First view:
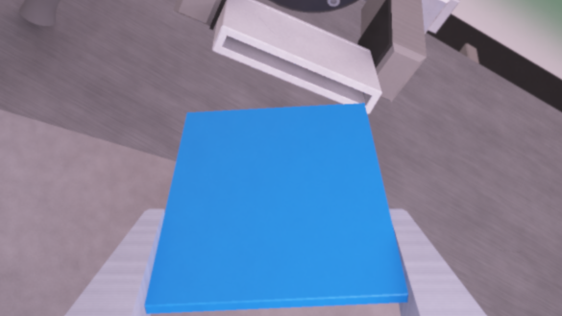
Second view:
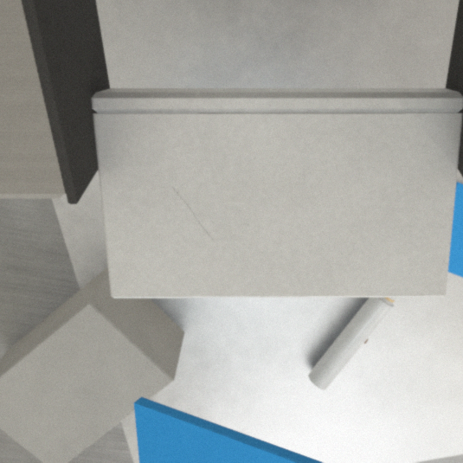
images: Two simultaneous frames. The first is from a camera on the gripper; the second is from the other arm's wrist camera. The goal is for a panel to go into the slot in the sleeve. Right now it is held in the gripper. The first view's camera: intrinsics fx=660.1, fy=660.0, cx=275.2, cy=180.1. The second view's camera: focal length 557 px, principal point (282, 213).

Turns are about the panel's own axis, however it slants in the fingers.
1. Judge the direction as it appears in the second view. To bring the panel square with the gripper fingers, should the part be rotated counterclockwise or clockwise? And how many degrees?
4° counterclockwise

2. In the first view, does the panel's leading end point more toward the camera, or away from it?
away
